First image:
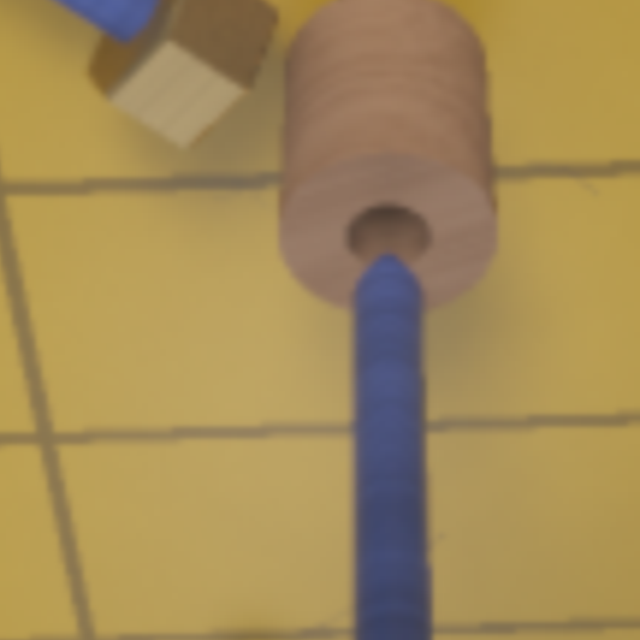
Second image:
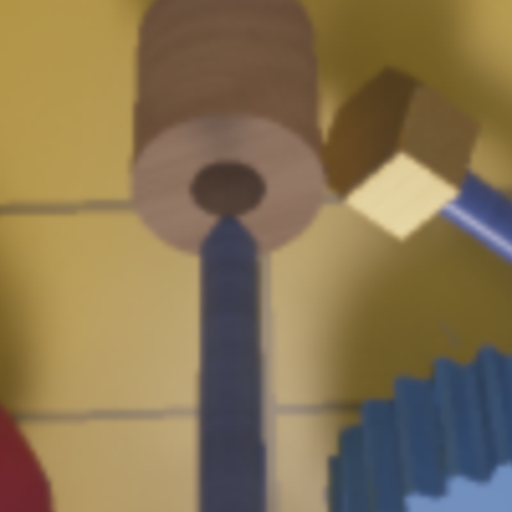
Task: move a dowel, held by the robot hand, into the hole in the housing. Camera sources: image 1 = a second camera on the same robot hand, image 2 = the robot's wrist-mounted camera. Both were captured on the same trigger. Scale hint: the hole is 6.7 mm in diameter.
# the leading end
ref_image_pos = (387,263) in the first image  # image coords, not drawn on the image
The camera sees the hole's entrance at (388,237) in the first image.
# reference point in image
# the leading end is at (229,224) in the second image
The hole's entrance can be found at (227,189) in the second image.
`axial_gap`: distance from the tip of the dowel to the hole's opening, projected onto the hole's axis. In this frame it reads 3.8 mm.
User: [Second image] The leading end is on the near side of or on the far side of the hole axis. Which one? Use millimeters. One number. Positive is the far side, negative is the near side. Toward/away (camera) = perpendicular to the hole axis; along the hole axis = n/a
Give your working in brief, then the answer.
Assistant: The second image: leading end at (229,224), hole at (227,189)
The first image: leading end at (387,263), hole at (388,237)
Let g be the gap along the axis, d the offset away from the second image's camera, and s the offset to the right in the second image
s ≈ 0.1 mm
In the second image it looks 3.0 mm out along the axis: 0.66 g + 0.75 d = 3.0
In the first image it looks 2.0 mm out along the axis: 0.67 g - 0.74 d = 2.0
Solving: g = 3.8 mm, d = 0.7 mm
Answer: 0.7
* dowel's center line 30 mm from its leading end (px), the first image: (392,576)
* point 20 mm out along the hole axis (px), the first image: (390,427)
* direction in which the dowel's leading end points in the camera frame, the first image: [-0.02, -0.66, 0.75]
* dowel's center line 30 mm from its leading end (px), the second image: (232,498)
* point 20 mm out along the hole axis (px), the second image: (230,356)
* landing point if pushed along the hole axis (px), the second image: (228,195)
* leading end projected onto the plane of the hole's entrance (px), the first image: (387,230)
